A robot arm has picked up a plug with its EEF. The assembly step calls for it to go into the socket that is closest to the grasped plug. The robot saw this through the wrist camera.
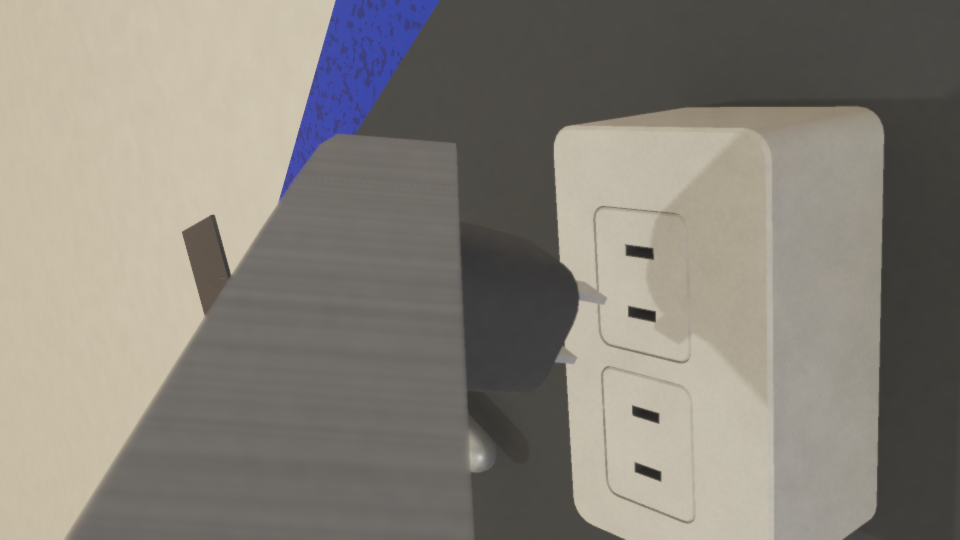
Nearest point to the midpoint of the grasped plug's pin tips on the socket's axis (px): (579, 303)
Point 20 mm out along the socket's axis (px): (570, 306)
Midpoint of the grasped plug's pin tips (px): (580, 323)
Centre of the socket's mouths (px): (640, 283)
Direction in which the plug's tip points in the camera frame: [0.70, 0.14, 0.70]
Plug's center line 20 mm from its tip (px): (508, 311)

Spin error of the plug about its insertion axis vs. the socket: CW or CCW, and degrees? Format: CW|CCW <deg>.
CW 20

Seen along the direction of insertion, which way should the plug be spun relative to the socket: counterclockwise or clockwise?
It should be spun counterclockwise.
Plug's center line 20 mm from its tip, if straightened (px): (501, 350)

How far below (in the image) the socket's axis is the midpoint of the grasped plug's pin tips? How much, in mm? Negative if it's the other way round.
3.6

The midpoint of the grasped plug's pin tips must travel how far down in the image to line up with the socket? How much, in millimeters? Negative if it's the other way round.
-3.6

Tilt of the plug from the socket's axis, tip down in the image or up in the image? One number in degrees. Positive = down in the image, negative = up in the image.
18

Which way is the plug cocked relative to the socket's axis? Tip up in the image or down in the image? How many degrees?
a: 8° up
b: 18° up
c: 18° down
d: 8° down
c

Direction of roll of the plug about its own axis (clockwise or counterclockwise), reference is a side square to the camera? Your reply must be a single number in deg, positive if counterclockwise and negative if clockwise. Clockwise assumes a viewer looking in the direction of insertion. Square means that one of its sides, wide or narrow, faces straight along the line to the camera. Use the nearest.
-22

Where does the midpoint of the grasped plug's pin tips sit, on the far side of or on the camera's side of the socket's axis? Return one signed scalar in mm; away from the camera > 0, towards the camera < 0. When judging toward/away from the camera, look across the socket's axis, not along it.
1.3

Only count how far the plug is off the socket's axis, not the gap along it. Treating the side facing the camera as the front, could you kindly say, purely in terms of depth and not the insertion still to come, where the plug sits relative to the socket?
Behind it
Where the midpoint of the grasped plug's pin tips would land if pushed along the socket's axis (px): (641, 302)

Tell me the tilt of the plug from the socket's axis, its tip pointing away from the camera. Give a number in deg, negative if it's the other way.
11
